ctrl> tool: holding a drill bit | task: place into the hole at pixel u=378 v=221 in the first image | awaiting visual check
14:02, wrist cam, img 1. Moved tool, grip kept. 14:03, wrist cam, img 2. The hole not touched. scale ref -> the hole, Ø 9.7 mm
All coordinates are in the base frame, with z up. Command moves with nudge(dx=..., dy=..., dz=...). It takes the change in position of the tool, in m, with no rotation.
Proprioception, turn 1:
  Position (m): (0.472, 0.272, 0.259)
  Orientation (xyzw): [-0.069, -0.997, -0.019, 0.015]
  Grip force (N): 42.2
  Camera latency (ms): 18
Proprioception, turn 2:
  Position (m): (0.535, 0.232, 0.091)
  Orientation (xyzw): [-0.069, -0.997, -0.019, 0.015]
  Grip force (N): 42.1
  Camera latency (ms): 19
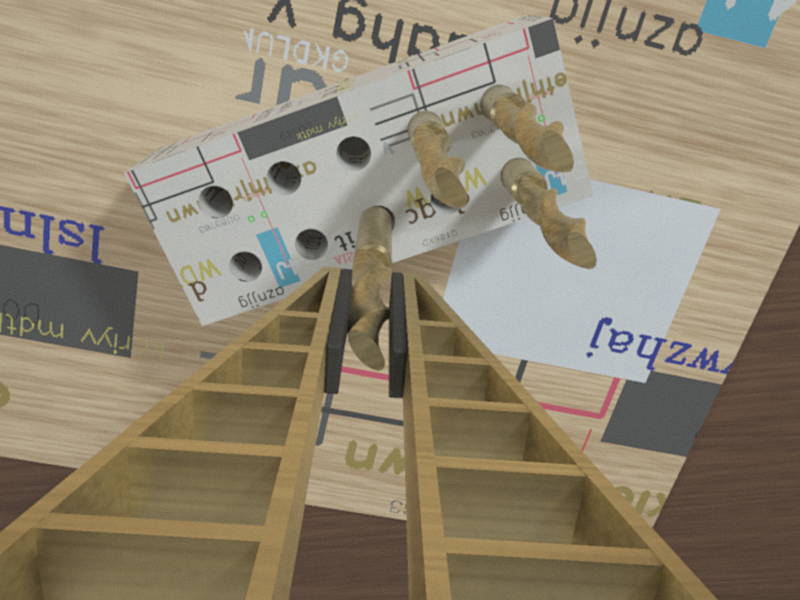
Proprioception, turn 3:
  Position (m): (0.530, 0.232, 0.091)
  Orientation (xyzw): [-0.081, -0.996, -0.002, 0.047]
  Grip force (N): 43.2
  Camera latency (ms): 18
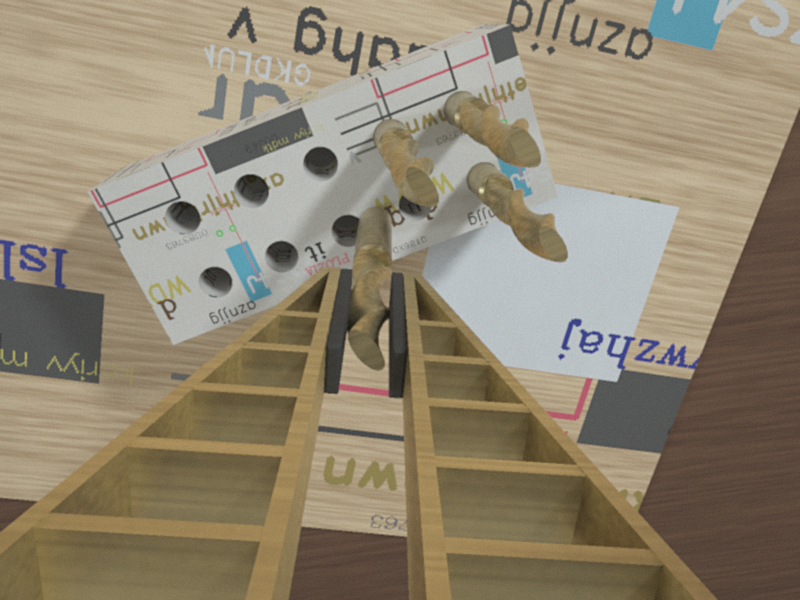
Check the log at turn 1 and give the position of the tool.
(0.472, 0.272, 0.259)
